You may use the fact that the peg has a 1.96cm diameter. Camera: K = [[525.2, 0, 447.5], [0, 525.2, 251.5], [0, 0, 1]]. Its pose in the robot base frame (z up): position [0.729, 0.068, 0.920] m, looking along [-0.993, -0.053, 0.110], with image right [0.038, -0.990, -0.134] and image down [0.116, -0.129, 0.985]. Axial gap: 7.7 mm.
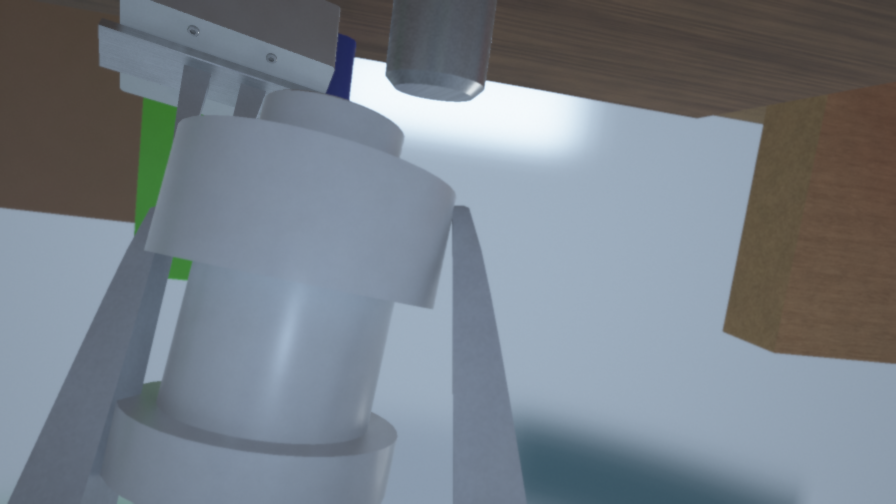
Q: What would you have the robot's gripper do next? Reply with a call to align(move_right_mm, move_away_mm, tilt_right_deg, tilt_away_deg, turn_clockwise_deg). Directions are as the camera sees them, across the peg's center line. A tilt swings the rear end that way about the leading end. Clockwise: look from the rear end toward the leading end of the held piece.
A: align(18.1, -2.7, 6, 12, 0)
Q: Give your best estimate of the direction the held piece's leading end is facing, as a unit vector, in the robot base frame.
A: [-0.21, -0.08, -0.97]
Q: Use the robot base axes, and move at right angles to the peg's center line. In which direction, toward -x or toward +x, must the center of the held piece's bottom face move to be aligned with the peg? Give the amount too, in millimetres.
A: +x, 1 mm
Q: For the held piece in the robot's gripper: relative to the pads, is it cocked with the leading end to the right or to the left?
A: right
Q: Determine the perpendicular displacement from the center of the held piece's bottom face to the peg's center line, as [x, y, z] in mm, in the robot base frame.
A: [1.0, -18.2, 0.0]
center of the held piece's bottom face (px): [336, 120]
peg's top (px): [433, 93]
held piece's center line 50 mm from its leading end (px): [277, 373]
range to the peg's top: 10.7 cm
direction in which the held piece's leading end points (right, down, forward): [0.20, -0.97, 0.11]
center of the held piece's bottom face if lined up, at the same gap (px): [428, 133]
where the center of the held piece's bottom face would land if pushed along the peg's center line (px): [341, 80]
